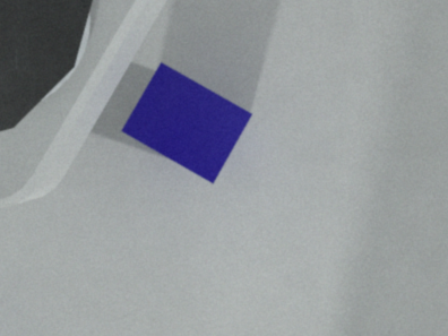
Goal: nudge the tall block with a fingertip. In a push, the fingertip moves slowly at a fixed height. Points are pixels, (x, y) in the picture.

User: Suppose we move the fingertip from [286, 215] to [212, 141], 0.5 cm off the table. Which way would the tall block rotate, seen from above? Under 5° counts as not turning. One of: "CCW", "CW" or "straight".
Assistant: straight
